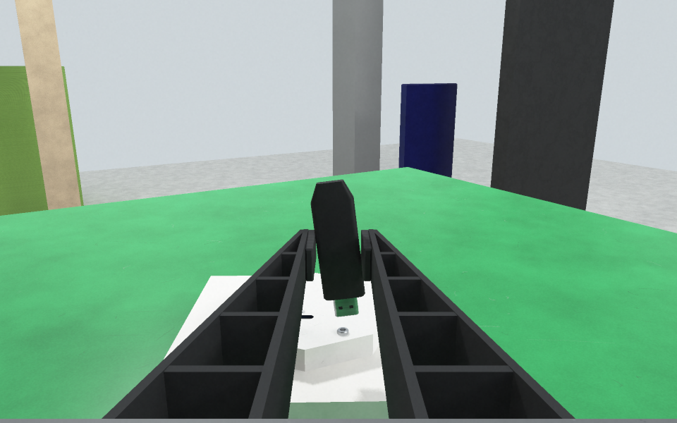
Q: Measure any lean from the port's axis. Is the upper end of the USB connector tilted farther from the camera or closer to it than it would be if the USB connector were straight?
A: farther

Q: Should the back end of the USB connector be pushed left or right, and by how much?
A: Right, 7°

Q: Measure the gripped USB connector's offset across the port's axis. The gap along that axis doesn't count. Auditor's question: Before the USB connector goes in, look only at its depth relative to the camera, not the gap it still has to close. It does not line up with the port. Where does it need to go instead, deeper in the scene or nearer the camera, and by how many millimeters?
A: Deeper in the scene, 18.1 mm

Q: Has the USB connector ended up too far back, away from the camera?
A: No

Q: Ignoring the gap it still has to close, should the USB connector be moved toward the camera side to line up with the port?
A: No

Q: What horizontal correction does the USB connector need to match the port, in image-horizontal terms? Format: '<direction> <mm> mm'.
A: left 16.3 mm

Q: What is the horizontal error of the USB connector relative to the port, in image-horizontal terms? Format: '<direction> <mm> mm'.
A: right 16.3 mm

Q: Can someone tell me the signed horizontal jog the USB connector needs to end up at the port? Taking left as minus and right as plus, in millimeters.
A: -16.3 mm
